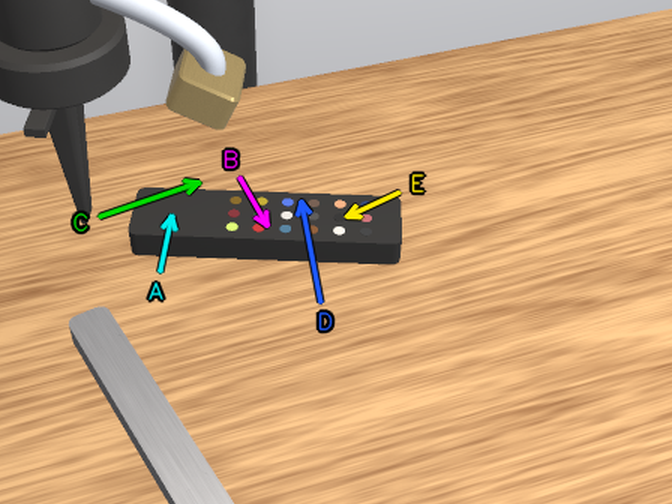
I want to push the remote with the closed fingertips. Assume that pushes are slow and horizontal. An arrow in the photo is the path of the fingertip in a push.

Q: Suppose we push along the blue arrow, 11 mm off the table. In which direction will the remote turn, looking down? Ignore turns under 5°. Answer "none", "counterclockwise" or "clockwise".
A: counterclockwise
